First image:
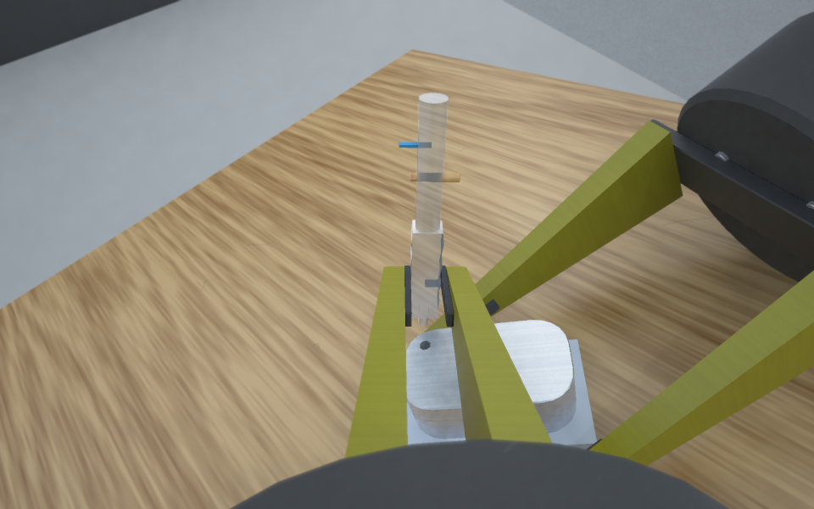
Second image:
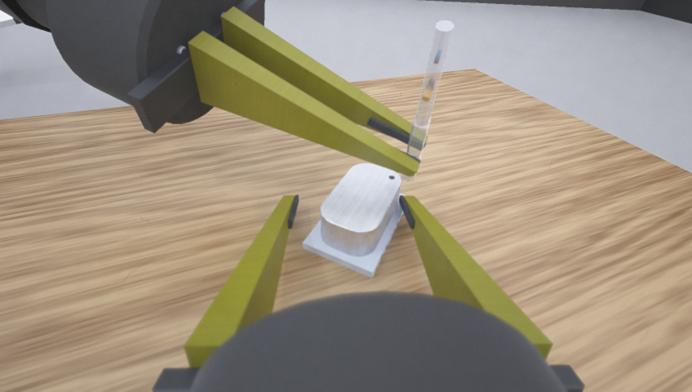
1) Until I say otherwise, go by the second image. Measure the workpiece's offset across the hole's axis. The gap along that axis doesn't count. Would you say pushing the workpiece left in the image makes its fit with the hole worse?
No
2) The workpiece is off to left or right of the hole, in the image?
Right
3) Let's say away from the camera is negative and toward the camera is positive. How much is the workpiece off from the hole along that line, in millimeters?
+0.9 mm
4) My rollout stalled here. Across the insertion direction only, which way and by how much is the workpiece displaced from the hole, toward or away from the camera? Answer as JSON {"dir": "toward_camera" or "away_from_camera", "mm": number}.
{"dir": "toward_camera", "mm": 0.9}
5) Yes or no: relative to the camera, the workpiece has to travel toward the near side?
No
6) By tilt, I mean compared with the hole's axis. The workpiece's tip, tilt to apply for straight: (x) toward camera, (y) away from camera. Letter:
x
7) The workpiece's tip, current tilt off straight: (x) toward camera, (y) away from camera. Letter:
y
